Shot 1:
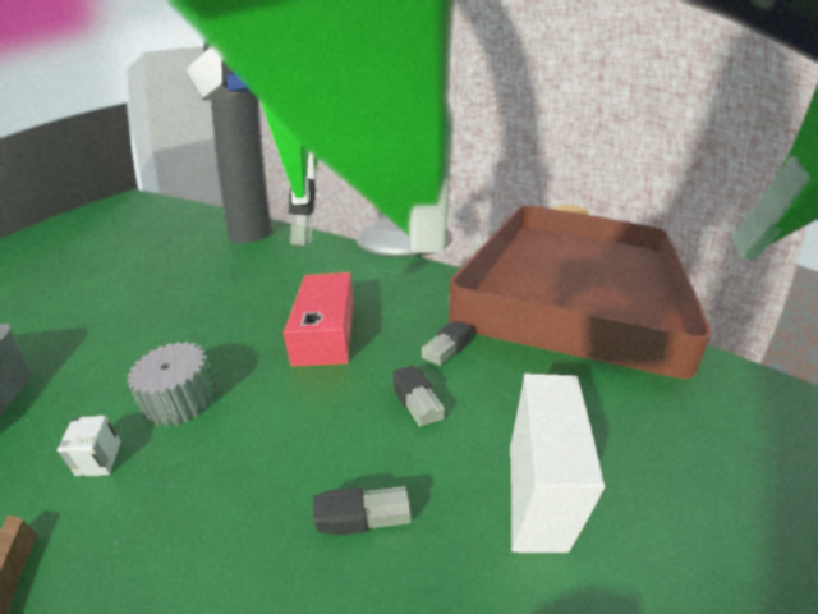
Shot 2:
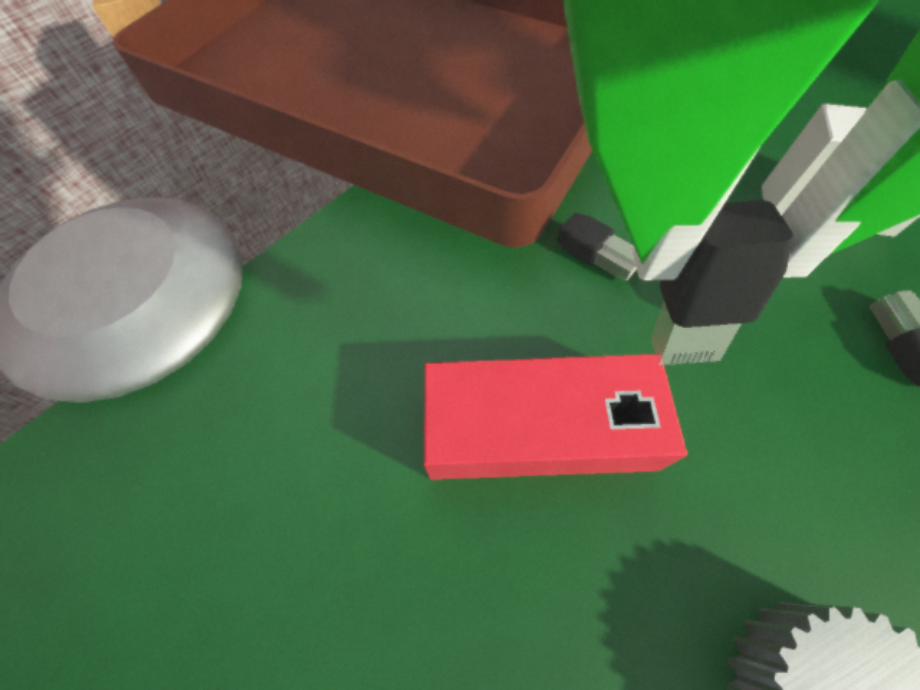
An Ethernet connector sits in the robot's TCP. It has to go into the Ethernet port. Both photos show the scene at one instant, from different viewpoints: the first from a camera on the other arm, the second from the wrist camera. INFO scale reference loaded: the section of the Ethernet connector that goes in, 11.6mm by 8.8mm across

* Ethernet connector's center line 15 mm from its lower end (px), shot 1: (301, 213)
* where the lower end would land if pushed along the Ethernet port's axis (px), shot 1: (309, 315)
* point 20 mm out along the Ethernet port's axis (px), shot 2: (657, 387)
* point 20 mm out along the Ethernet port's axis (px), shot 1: (305, 285)
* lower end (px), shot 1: (299, 242)

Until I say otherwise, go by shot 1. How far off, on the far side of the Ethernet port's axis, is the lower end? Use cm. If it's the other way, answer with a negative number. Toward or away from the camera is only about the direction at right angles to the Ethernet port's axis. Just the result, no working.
+0.32
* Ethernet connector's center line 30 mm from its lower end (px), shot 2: (735, 235)
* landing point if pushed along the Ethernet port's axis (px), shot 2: (622, 416)
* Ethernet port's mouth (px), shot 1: (310, 318)
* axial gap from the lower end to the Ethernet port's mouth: 4.27 cm
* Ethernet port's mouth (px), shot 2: (632, 412)

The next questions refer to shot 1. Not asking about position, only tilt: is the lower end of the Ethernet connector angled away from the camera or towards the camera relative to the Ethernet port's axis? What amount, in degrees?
towards, 5°

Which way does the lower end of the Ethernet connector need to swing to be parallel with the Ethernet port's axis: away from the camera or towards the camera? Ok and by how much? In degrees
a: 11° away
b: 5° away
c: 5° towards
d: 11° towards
b
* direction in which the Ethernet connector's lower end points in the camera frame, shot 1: [-0.13, 0.93, 0.35]
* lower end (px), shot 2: (684, 350)
